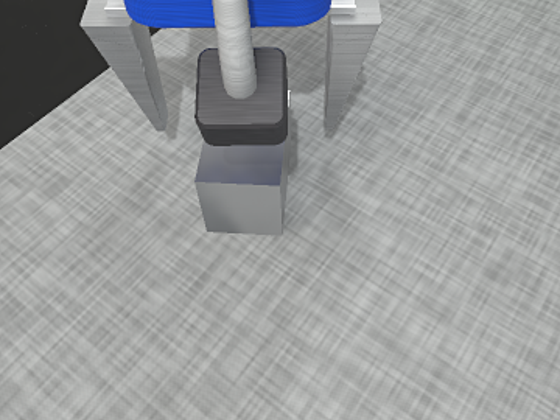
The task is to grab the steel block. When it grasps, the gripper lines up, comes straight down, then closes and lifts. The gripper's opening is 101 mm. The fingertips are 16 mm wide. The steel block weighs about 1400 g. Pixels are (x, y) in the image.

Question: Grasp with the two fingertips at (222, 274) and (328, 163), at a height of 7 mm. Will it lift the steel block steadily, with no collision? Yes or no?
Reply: No
